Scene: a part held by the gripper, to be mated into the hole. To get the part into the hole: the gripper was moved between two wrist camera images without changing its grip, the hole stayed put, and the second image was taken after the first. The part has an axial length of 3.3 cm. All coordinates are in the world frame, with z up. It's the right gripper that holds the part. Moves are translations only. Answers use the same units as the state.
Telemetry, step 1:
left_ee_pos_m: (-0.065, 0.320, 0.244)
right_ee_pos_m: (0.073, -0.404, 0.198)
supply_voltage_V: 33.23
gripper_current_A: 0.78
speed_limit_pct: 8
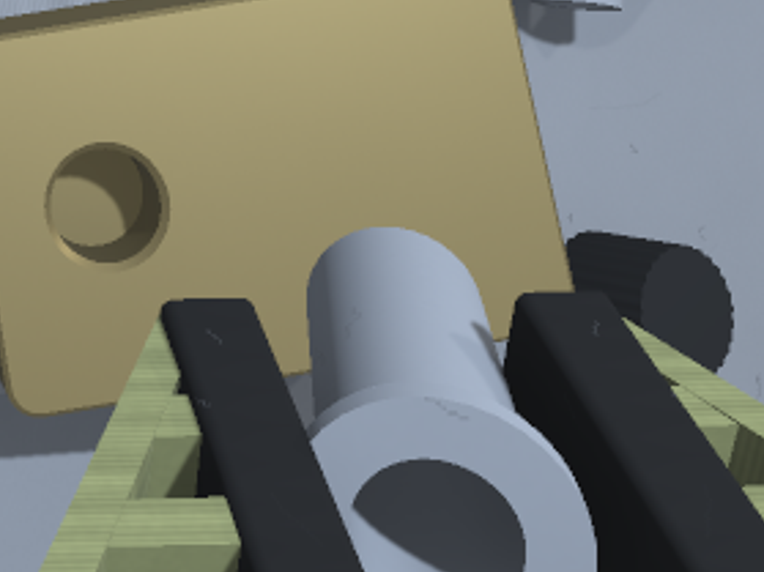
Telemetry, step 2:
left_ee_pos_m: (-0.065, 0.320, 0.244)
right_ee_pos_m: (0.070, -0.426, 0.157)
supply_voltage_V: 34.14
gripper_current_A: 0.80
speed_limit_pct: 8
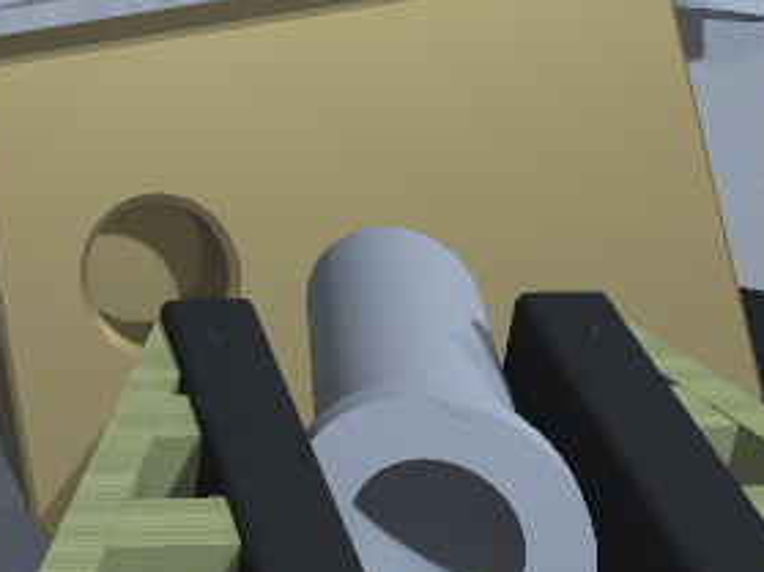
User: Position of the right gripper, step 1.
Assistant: (0.073, -0.404, 0.198)

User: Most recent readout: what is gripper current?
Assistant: 0.80 A

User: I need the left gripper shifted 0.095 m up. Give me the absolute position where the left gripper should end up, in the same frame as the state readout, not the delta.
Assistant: (-0.065, 0.320, 0.339)
